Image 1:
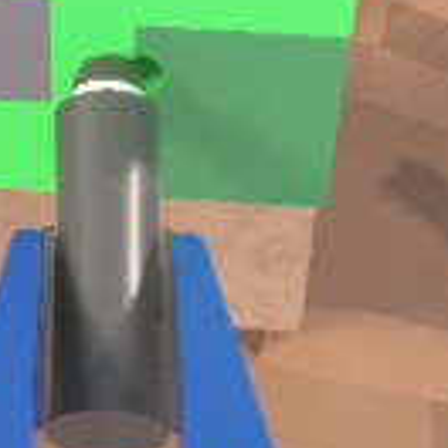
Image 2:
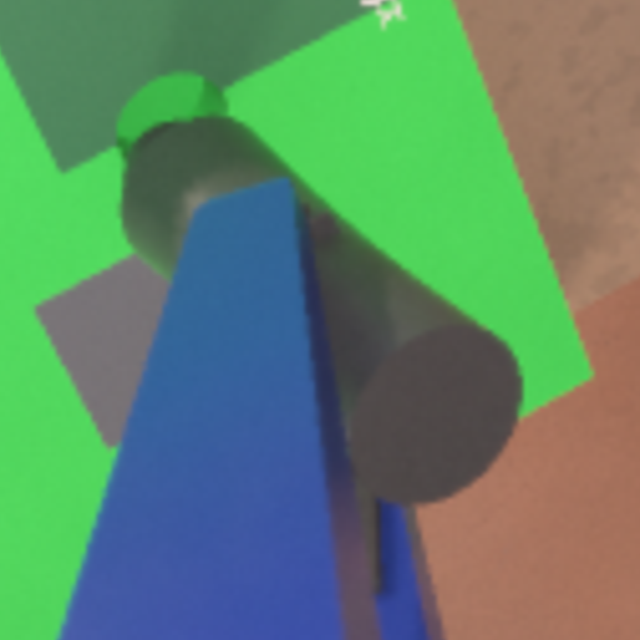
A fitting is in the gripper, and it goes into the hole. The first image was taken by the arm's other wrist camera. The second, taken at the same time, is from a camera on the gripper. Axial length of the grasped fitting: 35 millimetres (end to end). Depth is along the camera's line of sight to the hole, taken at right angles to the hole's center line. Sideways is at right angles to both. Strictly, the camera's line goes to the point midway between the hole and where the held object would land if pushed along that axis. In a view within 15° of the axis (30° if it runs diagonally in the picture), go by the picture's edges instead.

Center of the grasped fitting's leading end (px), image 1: (108, 68)
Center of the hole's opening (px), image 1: (125, 75)
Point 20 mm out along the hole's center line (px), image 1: (116, 253)
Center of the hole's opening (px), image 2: (173, 126)
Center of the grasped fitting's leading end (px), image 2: (163, 162)
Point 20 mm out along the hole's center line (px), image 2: (281, 292)
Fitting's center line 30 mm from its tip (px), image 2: (391, 373)
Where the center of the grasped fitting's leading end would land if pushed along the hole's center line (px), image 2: (160, 157)
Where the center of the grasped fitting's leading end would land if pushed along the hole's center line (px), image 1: (108, 64)
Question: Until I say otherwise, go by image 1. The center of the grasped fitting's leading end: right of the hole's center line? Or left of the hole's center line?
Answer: Left
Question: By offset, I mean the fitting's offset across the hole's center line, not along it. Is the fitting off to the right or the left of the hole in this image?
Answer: The left
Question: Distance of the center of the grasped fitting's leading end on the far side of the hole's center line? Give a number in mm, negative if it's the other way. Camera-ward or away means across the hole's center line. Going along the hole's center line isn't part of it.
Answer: -1.6
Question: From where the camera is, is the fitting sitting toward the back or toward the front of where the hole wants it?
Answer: front
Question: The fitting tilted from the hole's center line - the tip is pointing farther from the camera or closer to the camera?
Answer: Closer
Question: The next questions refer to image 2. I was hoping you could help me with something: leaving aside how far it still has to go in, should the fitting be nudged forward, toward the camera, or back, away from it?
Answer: forward
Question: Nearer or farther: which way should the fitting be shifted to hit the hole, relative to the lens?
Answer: Nearer
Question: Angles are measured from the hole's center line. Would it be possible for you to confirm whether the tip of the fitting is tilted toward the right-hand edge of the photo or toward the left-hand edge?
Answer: It is tilted toward the left-hand edge.
